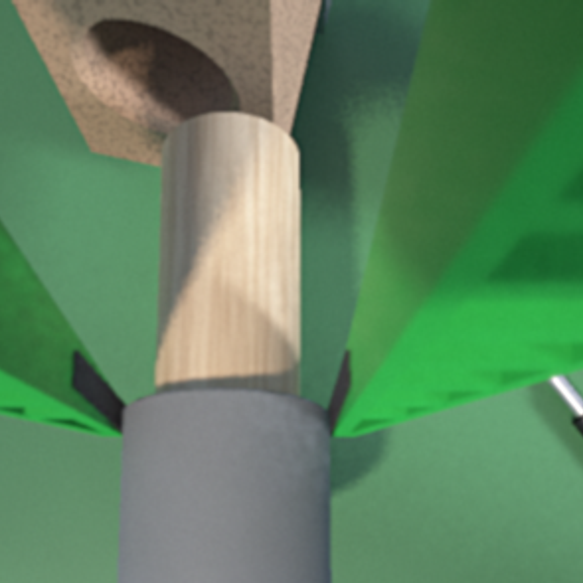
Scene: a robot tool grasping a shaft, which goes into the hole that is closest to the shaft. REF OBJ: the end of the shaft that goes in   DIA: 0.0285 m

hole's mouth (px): x=156, y=85
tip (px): x=230, y=159
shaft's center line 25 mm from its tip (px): x=229, y=272
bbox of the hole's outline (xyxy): [80, 27, 230, 132]
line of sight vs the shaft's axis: 56°
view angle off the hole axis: 60°
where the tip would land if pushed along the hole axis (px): x=240, y=120
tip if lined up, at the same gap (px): x=146, y=126

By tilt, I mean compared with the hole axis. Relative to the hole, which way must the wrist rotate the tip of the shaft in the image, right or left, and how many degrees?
Right, 11 degrees

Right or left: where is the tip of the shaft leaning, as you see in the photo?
left

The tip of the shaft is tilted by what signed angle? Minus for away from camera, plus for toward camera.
-9°

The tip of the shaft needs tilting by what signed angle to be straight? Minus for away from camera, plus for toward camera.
+9°

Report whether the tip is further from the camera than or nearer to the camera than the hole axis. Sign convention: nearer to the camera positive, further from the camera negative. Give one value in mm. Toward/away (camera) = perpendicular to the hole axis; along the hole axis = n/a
-1

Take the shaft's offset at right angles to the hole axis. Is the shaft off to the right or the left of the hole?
It's off to the right.
